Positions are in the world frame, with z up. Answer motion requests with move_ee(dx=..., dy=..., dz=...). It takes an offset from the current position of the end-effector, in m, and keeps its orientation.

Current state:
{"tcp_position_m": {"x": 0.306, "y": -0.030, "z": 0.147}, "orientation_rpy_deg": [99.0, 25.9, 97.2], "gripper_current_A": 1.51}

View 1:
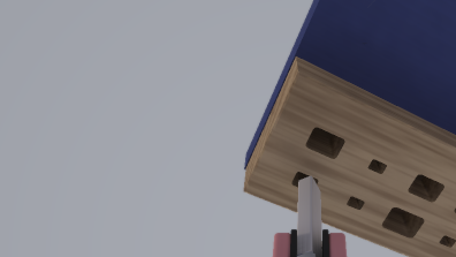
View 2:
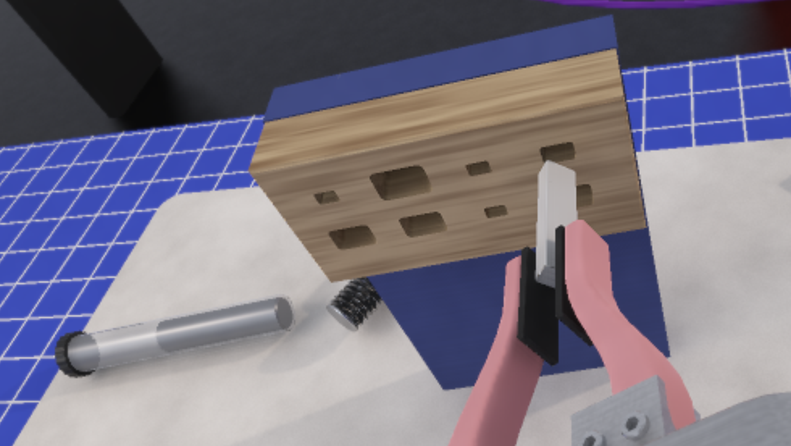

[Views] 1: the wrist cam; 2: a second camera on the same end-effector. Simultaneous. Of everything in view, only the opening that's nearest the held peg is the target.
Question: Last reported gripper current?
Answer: 1.51 A
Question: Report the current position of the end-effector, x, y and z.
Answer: {"x": 0.306, "y": -0.030, "z": 0.147}
